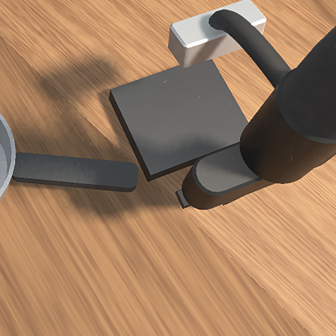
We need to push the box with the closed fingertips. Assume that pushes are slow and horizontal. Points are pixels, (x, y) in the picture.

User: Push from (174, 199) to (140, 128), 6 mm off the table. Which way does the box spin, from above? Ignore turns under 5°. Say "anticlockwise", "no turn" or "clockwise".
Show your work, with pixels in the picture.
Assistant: In the picture, it goes mostly up.
The center of mass is at (179, 116).
The push's line passes left of the center of mass.
Pushing up, left of the center of mass, turns it clockwise.
Answer: clockwise
